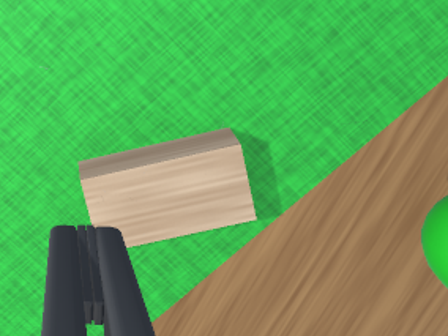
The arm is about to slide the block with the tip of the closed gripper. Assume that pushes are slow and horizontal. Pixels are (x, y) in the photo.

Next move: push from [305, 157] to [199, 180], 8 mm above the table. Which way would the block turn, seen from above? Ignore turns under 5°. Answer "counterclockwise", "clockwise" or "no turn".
no turn
